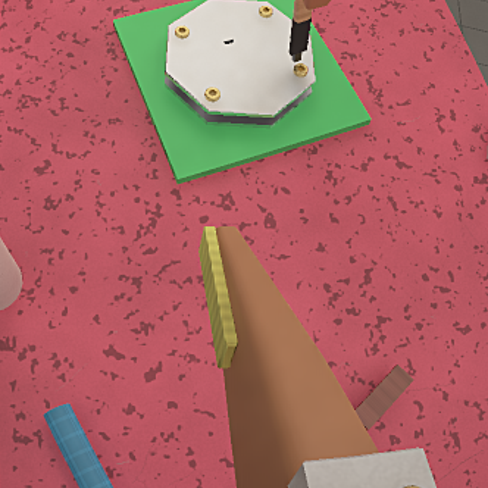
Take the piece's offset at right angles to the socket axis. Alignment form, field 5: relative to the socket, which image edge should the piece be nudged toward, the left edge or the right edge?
Left edge
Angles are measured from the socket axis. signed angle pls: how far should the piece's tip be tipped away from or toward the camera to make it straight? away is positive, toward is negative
-9.8°
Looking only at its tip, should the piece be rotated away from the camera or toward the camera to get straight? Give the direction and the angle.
Toward the camera, 9.8°
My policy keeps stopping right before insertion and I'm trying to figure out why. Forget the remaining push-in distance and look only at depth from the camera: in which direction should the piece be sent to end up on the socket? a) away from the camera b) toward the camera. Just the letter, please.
a
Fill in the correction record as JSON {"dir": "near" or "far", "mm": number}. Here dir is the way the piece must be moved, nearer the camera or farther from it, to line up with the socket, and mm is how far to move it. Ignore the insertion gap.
{"dir": "far", "mm": 5.0}
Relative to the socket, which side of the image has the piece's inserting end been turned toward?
Right
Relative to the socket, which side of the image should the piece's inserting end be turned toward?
Left
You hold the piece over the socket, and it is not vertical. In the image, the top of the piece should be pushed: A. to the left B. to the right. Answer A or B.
B
